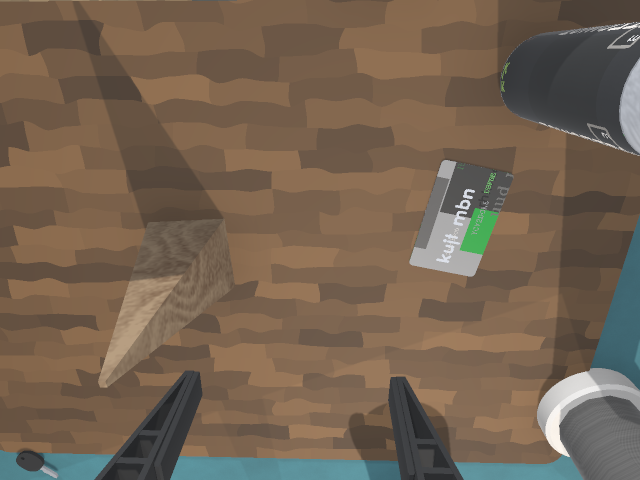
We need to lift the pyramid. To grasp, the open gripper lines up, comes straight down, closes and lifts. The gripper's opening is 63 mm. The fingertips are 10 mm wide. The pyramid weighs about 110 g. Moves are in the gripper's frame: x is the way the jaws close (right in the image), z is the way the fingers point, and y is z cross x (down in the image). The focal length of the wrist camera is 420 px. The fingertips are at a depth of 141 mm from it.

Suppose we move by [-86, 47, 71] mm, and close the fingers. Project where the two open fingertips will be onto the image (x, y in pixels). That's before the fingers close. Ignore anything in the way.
[89, 352] and [205, 355]

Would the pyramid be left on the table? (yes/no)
no

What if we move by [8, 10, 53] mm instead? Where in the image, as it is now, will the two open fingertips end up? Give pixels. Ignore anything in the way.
[252, 318] and [389, 321]
